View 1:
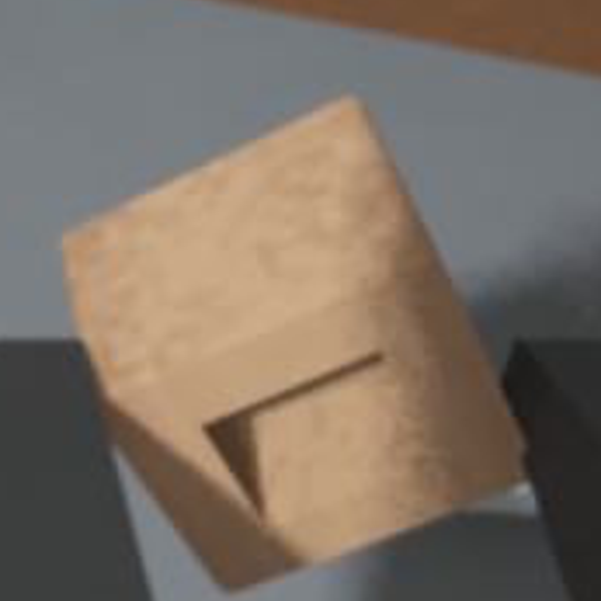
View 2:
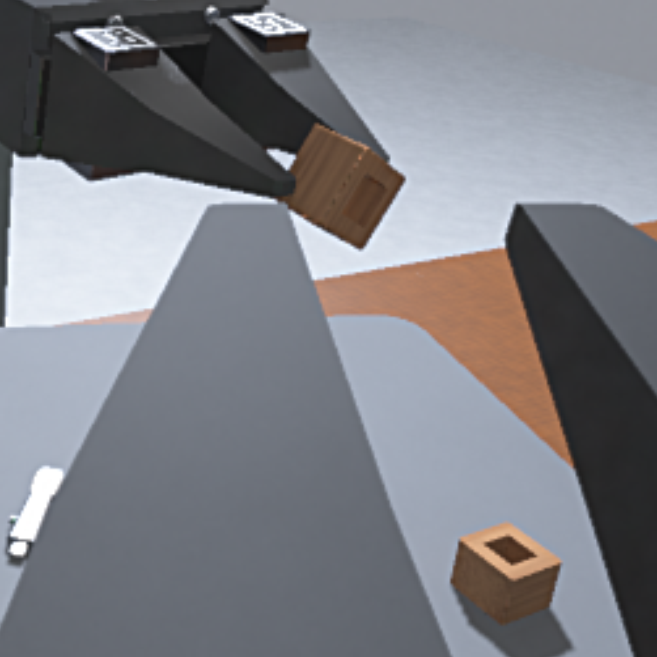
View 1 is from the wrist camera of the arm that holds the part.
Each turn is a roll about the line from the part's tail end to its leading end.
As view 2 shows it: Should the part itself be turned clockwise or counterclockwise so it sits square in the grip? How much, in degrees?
counterclockwise, 32°
